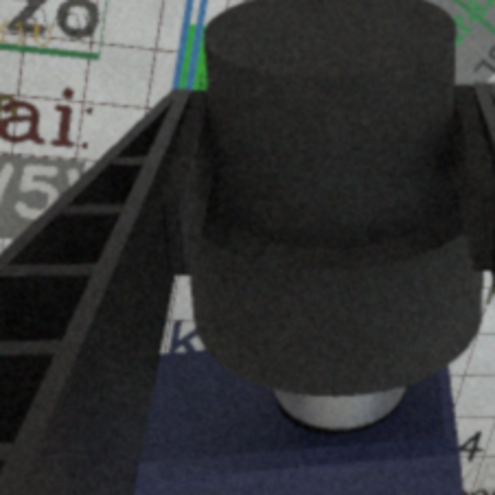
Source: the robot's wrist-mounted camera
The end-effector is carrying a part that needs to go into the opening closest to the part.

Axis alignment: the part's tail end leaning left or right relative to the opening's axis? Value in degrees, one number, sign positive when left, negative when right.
-6
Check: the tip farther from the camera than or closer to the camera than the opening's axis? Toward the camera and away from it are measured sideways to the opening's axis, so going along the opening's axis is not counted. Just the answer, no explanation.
closer
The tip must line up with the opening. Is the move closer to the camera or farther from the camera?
farther
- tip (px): [339, 386]
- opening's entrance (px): [340, 388]
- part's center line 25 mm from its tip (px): [335, 228]
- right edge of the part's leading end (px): [401, 382]
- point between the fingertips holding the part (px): [332, 121]
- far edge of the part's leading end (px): [333, 349]
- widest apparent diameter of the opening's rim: 132 px
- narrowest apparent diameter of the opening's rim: 87 px
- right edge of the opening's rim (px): [406, 378]
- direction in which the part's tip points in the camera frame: [0.04, 0.89, 0.46]
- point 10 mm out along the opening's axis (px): [331, 331]
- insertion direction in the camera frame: [0.14, 0.87, 0.48]
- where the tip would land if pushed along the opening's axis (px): [341, 398]
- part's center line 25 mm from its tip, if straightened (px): [315, 232]
